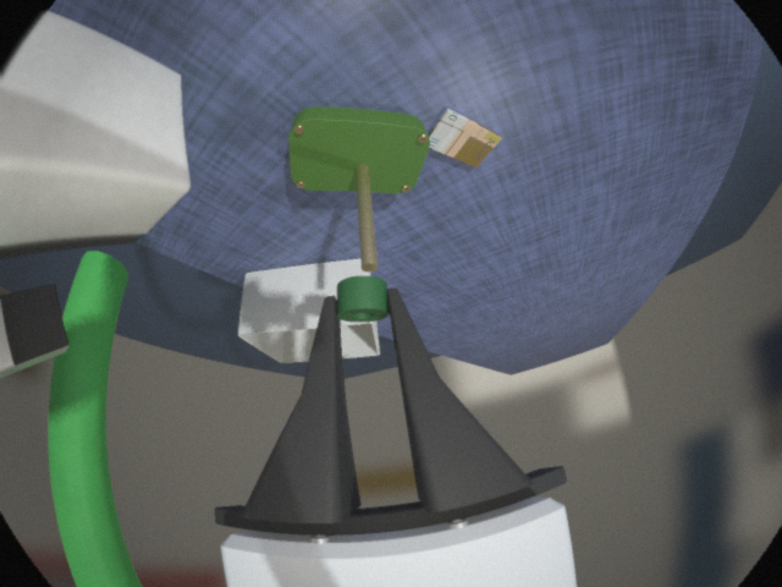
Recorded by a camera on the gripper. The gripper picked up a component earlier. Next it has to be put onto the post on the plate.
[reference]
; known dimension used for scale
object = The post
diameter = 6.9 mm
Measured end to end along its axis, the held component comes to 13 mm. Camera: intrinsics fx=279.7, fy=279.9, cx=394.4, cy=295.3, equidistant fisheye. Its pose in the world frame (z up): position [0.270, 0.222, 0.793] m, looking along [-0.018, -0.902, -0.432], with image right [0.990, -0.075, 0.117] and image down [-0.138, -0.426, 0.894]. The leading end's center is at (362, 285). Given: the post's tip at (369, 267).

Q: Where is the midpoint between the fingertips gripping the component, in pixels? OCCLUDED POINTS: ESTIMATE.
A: (362, 299)

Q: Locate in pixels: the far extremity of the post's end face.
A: (369, 272)

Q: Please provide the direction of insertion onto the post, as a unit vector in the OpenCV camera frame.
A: [-0.12, -0.89, 0.43]

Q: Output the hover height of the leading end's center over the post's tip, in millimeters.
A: 7.9

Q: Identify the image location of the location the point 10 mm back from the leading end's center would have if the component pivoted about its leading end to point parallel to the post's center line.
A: (363, 308)

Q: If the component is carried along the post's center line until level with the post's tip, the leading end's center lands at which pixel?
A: (360, 268)

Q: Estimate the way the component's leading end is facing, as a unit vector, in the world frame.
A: [0.05, 0.11, -0.99]

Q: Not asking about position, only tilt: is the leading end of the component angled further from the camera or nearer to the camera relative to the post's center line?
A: nearer

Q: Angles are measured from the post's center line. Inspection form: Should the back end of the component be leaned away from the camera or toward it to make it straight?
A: The back end should be leaned 7° toward the camera.

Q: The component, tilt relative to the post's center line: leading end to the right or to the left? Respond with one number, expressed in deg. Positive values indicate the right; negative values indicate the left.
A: 2

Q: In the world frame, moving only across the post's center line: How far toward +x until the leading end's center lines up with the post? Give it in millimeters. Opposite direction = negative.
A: 3.6

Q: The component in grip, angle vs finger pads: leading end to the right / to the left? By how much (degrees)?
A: 4 deg right

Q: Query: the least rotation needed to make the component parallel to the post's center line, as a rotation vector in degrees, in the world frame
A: [-6, 3, 0]
